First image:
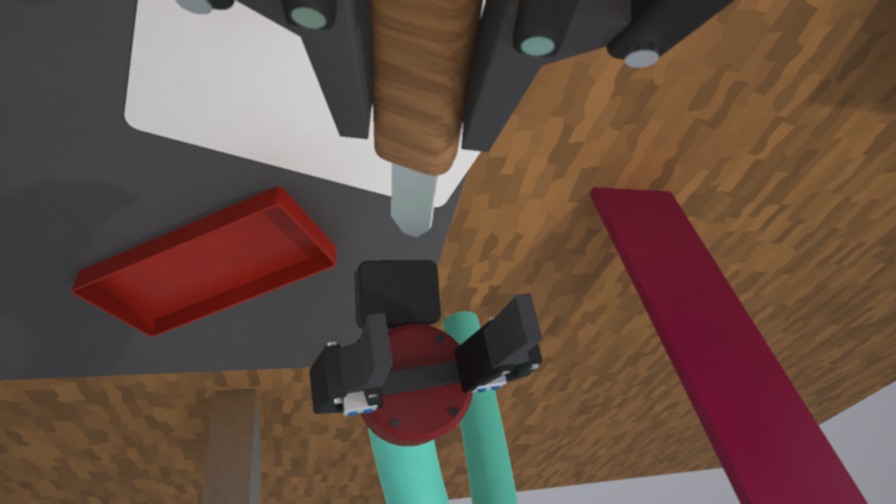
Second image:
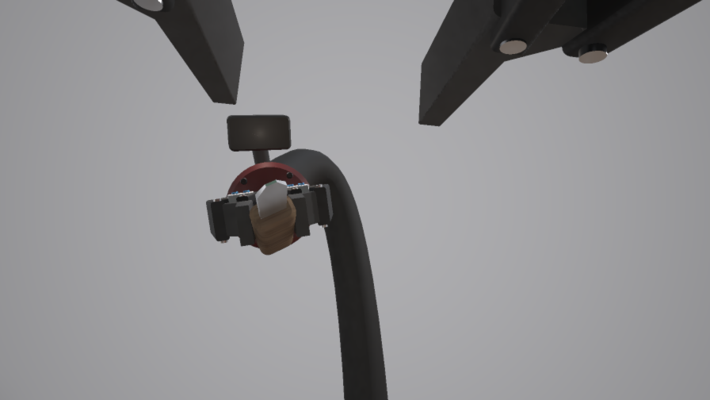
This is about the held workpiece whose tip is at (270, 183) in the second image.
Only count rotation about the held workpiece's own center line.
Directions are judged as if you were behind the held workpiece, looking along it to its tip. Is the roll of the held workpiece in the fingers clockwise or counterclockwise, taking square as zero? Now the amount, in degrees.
17.1 degrees clockwise

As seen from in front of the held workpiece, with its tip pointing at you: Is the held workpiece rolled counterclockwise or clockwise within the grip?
counterclockwise

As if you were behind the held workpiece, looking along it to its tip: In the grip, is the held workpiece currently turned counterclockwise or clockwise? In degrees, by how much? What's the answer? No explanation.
17.1 degrees clockwise

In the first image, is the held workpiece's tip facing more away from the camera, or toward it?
away

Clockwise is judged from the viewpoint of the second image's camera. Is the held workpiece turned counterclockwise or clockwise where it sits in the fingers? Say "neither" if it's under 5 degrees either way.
counterclockwise
